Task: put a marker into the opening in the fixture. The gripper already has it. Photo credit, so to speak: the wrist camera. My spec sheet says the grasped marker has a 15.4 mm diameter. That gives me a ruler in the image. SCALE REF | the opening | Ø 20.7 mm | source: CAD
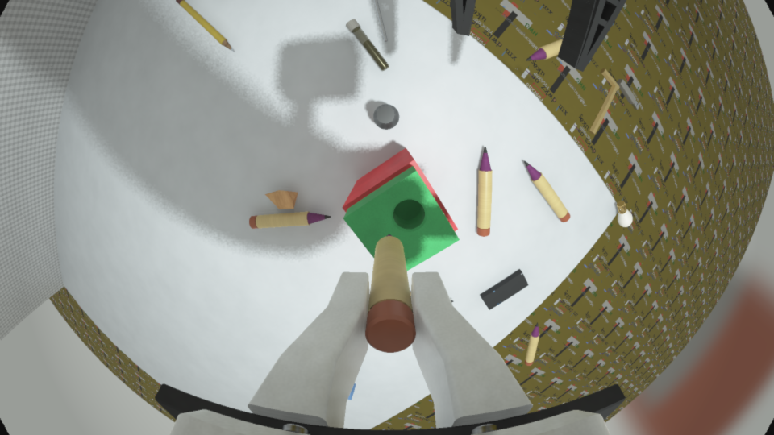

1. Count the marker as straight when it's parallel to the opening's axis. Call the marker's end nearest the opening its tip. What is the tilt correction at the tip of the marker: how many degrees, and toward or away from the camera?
5° toward the camera

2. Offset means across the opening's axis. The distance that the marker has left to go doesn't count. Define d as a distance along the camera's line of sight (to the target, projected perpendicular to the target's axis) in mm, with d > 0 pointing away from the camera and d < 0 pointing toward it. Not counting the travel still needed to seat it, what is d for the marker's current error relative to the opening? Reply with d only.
9.9

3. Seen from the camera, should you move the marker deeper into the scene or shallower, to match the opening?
Shallower

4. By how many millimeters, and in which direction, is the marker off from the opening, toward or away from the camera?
9.9 mm away from the camera

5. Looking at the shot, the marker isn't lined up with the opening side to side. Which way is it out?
Left

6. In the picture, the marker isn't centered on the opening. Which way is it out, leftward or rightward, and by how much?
Leftward, 14.0 mm

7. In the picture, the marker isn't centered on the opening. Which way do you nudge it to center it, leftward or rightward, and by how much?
Rightward, 14.0 mm
